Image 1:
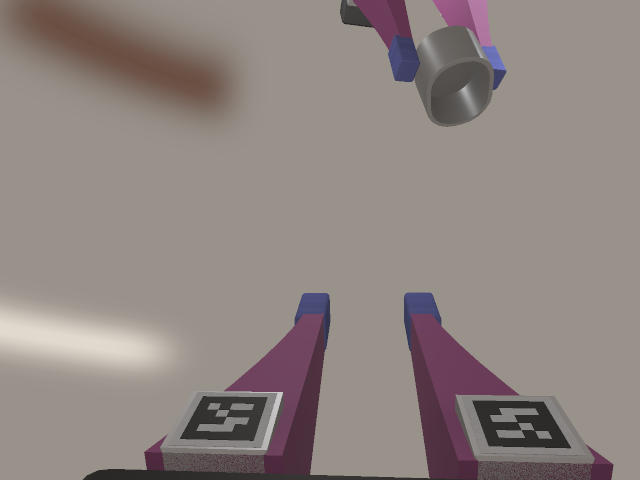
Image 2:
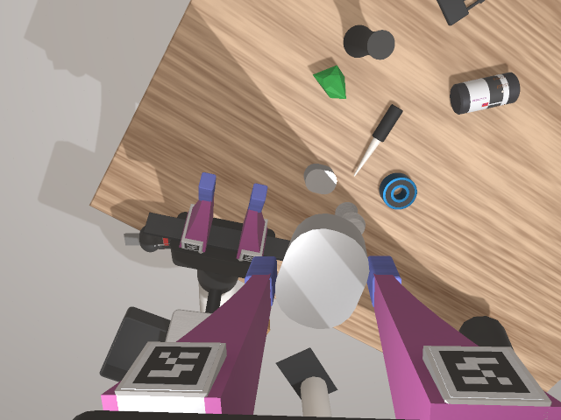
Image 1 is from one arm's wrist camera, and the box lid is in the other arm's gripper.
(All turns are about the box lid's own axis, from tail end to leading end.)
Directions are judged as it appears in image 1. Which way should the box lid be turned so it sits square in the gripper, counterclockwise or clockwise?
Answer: clockwise

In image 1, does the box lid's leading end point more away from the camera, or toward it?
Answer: toward
